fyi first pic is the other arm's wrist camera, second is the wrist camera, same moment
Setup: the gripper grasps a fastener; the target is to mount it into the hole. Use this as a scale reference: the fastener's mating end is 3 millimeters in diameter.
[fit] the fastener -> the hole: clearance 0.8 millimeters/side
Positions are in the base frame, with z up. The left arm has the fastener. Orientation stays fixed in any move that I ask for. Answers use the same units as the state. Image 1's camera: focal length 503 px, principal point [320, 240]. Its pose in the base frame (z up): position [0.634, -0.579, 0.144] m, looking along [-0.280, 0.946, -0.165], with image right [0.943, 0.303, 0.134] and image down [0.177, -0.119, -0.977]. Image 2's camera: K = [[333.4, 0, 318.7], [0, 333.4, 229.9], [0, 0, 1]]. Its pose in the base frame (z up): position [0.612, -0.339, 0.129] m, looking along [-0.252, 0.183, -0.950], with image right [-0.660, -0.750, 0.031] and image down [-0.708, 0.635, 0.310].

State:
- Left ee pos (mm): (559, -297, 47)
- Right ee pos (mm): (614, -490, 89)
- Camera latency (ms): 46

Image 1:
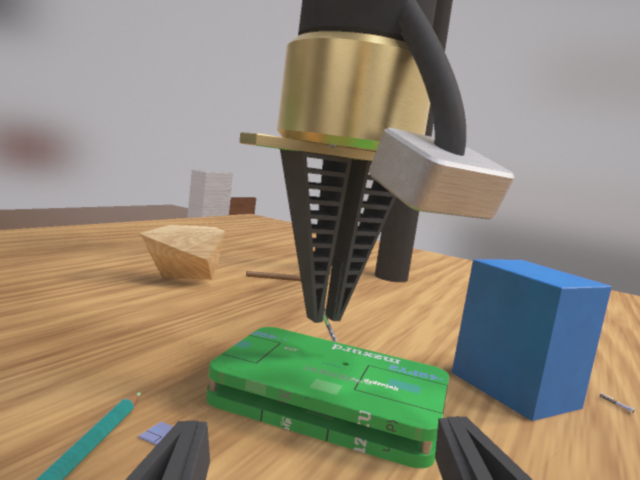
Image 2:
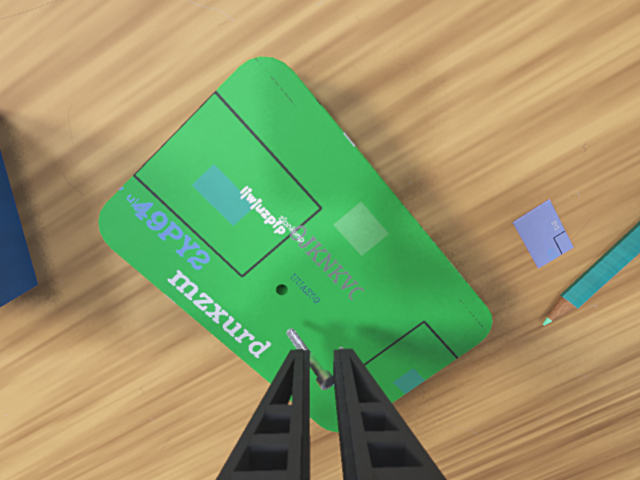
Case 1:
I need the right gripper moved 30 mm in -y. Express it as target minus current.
(0, -30, 0)
